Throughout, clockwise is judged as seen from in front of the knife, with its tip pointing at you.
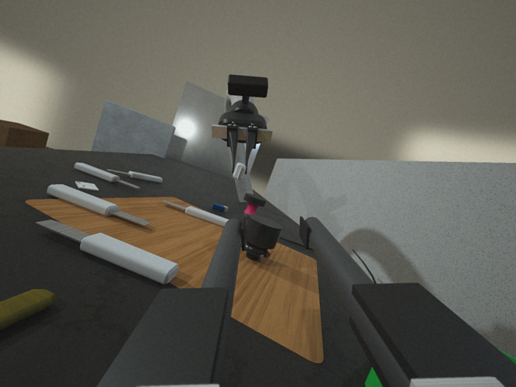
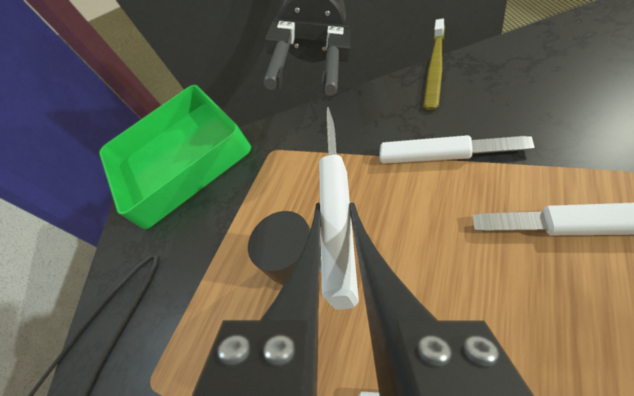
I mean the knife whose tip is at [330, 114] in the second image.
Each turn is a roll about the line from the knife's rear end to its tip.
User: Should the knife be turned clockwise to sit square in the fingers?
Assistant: No

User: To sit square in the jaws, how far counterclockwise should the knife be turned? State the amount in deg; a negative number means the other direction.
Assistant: +16
